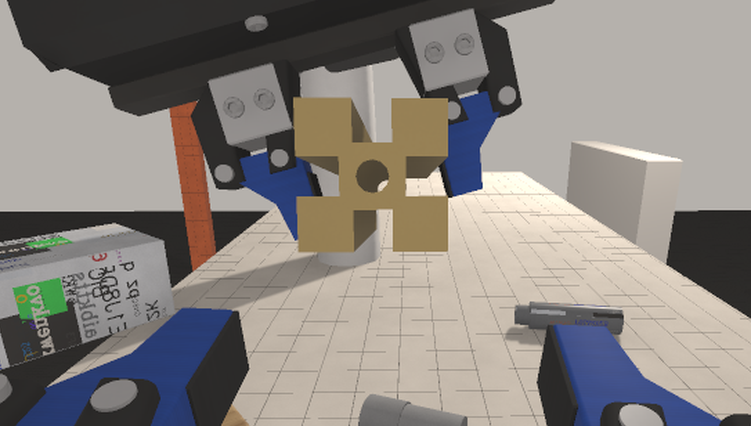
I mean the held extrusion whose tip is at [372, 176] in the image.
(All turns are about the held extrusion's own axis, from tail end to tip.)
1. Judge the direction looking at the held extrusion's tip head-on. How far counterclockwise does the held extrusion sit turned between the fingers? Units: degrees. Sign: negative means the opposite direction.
-15
